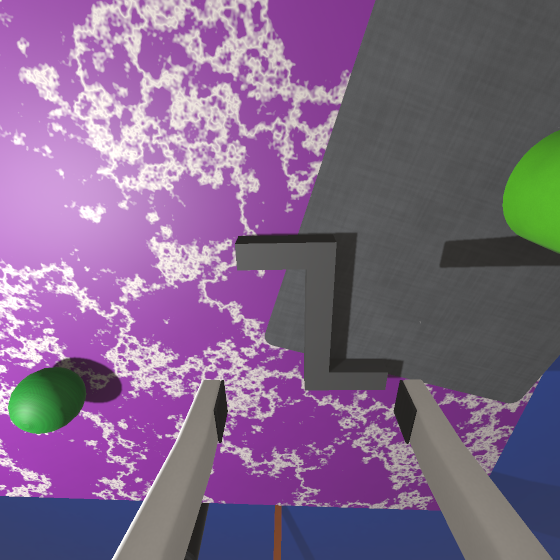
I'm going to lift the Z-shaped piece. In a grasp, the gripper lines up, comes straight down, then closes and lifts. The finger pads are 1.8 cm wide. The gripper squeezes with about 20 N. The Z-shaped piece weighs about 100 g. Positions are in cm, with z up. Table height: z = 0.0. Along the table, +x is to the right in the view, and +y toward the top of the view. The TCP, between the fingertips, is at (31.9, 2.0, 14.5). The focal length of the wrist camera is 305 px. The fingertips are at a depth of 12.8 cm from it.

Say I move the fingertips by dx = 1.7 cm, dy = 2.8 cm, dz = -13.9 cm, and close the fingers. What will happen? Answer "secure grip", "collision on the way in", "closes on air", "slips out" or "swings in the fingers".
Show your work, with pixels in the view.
Open fingertips: (275, 233) and (366, 232)
Their height above the table: 0.6 cm
Way in: a finger hits the Z-shaped piece at (274, 249).
Answer: collision on the way in
